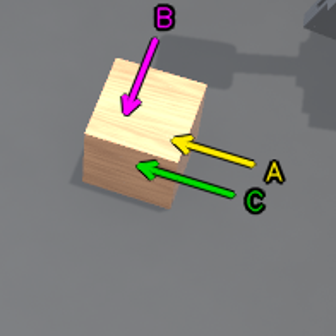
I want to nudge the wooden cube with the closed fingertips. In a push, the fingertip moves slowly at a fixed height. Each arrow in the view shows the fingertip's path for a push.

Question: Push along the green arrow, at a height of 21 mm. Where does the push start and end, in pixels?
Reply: From [231, 194] to [140, 166]

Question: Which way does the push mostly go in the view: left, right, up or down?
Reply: left

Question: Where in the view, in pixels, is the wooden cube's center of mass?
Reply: [143, 134]

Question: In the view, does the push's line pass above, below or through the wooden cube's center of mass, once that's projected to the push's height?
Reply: Below it

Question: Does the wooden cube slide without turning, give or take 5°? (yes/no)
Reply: no
